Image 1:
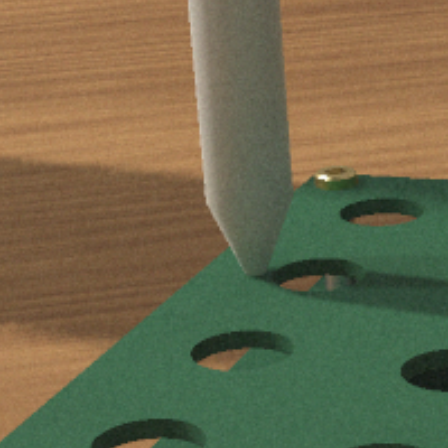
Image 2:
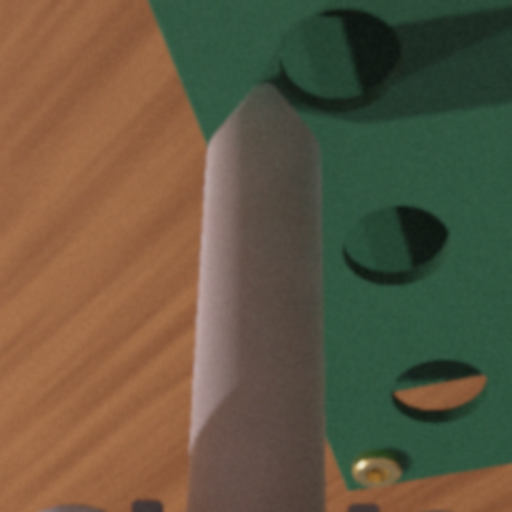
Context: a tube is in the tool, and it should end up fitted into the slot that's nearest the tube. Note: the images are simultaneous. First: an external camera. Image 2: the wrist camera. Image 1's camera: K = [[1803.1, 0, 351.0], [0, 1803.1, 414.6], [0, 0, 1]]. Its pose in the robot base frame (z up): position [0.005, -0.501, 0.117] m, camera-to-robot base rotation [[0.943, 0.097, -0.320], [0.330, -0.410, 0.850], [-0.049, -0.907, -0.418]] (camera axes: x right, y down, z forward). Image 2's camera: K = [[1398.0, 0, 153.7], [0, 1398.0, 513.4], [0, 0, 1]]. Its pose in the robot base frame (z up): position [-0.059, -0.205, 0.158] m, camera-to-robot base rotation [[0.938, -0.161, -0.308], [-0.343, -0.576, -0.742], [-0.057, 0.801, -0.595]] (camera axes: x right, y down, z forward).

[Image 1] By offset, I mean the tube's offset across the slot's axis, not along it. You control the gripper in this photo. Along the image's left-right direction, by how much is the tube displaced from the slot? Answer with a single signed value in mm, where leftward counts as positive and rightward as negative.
+8.4 mm
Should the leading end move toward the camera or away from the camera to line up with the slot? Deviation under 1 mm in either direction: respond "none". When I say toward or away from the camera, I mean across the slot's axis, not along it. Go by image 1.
Toward
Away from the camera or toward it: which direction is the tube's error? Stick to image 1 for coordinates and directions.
Away from the camera.
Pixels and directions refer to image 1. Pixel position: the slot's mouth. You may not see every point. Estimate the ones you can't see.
(318, 274)
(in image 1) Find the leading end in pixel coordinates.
(255, 272)
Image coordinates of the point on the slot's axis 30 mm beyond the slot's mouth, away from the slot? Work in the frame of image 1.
(305, 50)
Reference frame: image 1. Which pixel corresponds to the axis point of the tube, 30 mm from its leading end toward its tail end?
(237, 49)
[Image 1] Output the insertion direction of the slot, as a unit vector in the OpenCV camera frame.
[0.05, 0.91, 0.42]
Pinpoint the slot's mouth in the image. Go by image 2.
(340, 62)
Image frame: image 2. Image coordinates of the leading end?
(265, 94)
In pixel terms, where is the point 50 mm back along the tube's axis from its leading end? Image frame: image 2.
(257, 465)
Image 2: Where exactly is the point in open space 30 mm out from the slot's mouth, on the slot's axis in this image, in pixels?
(348, 264)
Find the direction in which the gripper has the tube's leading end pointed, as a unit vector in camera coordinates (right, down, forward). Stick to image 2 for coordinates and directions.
[0.06, -0.80, 0.59]
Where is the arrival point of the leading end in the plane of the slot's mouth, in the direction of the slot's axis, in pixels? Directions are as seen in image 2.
(265, 93)
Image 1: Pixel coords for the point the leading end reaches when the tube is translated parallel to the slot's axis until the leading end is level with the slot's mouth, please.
(255, 273)
